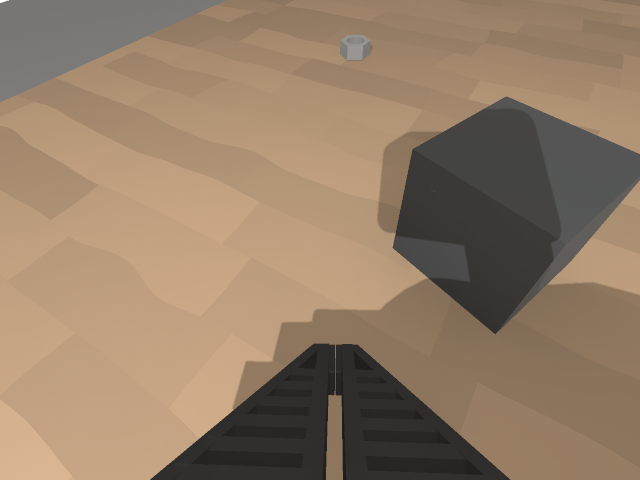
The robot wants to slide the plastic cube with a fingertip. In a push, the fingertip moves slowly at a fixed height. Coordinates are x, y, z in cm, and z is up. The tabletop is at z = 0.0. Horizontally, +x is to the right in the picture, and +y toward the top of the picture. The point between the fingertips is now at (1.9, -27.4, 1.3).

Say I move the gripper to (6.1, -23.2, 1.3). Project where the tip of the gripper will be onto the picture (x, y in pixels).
(446, 242)

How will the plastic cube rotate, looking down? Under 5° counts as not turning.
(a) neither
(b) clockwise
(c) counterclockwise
b

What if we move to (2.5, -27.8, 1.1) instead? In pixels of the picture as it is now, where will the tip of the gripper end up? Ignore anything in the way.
(355, 369)
